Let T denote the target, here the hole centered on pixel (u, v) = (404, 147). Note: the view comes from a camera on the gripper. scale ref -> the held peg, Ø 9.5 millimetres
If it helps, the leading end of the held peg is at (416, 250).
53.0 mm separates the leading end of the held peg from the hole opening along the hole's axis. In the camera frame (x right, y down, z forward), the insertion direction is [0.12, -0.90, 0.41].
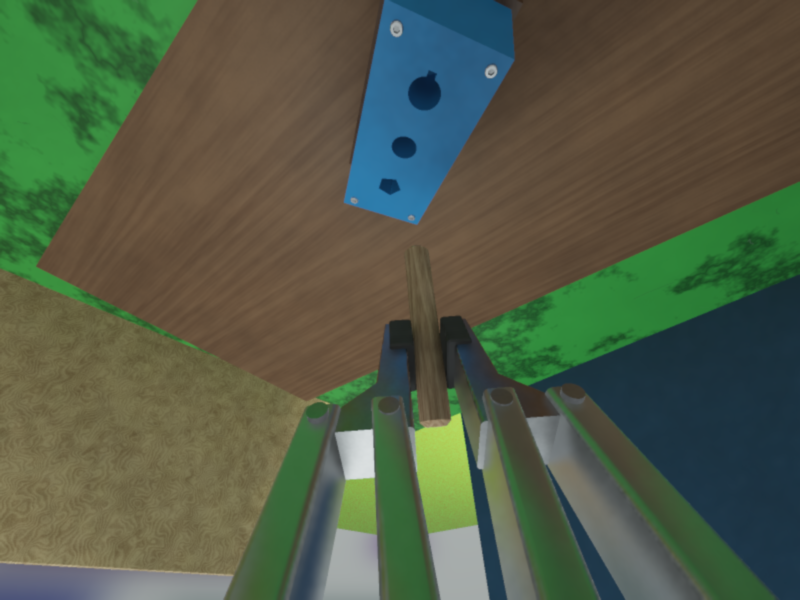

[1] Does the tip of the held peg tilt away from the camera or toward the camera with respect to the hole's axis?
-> away
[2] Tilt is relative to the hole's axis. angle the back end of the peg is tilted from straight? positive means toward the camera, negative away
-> +4°
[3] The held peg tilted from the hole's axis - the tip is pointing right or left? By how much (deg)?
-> left, 10°
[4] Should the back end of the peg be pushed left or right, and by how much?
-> Left, 10°
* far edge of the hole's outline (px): (403, 158)
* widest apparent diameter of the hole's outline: 25 px
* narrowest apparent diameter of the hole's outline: 22 px
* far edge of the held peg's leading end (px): (415, 255)
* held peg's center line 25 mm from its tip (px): (422, 308)
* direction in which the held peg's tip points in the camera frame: [-0.07, -0.89, 0.46]
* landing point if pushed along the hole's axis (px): (427, 154)
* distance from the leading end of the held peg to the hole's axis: 0.011 m
